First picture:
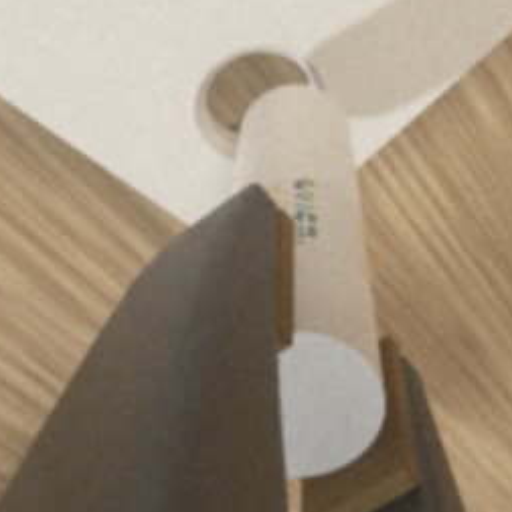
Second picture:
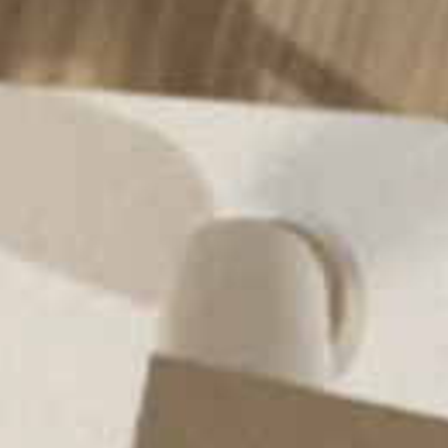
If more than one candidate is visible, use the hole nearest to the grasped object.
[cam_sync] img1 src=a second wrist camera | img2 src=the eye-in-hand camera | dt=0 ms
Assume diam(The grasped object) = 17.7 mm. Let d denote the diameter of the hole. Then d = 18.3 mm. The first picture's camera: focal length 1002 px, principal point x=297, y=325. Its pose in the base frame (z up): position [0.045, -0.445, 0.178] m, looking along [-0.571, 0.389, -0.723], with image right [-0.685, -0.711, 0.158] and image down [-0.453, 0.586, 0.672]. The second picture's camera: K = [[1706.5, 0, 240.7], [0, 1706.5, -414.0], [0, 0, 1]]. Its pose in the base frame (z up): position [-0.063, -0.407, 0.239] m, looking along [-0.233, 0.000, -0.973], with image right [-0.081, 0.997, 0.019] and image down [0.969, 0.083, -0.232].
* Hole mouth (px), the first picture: x=261, y=108
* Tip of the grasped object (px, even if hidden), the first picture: x=295, y=137
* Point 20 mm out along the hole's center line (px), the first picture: x=278, y=176
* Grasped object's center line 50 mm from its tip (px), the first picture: x=295, y=296
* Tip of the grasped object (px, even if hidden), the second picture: x=244, y=294
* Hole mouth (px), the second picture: x=269, y=306
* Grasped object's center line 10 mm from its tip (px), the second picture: x=242, y=336
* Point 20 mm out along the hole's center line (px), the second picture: x=276, y=341
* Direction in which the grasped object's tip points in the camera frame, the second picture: [0.02, -0.01, 1.00]
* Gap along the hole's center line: 10.2 mm
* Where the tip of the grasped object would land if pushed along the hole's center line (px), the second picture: x=242, y=278
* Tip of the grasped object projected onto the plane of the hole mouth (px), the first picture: x=286, y=103
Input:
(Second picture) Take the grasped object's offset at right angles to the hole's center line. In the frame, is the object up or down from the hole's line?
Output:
It's up from the line in the frame.
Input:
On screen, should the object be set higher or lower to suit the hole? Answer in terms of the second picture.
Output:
lower
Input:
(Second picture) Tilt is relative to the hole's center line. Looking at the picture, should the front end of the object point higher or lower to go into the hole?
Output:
lower
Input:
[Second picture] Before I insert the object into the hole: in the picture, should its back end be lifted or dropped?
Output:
Lifted
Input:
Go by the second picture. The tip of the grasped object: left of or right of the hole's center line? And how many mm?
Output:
Left, 3.1 mm
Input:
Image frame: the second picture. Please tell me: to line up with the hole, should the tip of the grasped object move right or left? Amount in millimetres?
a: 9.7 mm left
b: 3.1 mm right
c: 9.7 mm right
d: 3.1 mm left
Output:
b
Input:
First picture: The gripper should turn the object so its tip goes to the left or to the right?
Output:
So the tip goes to the left.
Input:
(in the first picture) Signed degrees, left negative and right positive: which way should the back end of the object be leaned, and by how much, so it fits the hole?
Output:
+6°
